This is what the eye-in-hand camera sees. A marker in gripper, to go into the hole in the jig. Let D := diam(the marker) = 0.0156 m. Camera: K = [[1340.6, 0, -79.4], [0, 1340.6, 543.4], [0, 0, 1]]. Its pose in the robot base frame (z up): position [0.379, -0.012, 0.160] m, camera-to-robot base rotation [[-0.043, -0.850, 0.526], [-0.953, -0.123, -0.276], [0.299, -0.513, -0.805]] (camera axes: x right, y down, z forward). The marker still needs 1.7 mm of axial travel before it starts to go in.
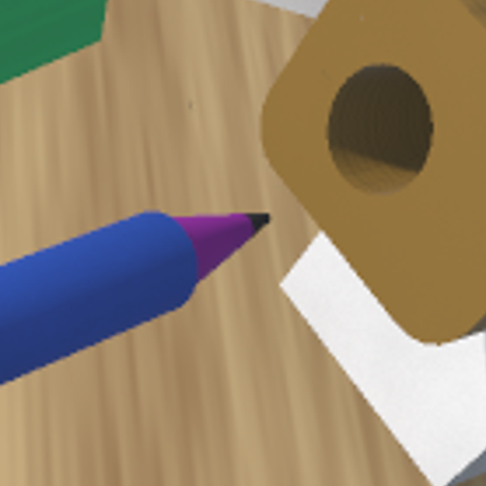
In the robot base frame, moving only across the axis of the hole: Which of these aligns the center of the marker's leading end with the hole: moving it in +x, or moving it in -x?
-x

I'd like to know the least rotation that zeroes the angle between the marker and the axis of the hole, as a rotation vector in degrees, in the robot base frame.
[0, 0, -7]

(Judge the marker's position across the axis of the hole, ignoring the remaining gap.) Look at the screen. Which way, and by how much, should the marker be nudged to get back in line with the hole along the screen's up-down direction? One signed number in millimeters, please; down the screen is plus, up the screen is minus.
-9 mm

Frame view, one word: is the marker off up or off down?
down

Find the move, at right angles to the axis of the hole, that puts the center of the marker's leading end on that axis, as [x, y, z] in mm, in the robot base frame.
[-5.1, -2.7, 23.6]

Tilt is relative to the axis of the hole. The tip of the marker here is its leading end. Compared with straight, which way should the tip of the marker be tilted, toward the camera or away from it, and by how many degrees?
Toward the camera, 4°

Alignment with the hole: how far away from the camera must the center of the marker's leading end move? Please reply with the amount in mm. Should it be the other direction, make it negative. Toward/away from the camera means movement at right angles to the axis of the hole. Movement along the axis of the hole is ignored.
-22
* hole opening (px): [378, 131]
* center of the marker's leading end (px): [267, 217]
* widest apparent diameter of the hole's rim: 132 px
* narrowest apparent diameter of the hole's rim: 105 px
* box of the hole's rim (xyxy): [327, 63, 432, 195]
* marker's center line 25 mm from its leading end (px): [164, 259]
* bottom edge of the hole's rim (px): [387, 195]
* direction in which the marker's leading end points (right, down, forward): [0.77, -0.38, 0.52]
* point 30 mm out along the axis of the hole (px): [234, 160]
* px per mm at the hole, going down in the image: 6.9
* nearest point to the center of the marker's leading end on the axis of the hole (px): [370, 132]
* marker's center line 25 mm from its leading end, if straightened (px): [154, 244]
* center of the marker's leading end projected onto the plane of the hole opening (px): [274, 215]
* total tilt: 7 degrees
